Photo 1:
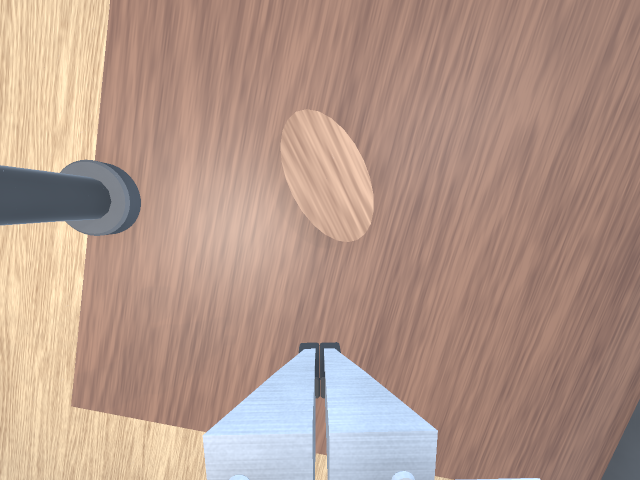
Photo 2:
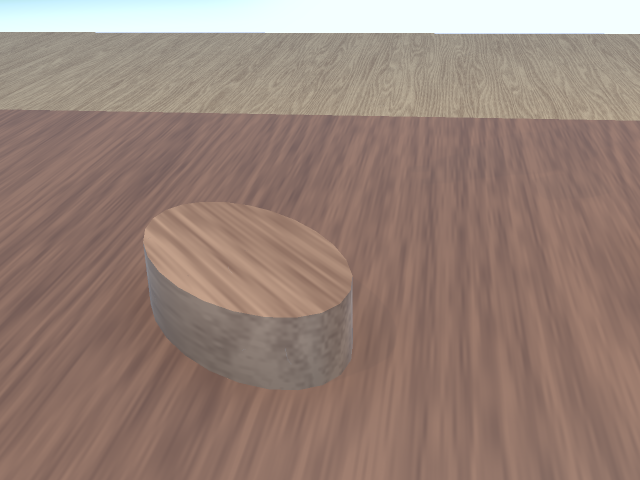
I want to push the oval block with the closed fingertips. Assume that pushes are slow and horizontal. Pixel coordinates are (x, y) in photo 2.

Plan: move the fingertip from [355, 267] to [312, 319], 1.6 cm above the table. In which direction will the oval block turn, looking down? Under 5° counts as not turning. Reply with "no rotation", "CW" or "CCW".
CW
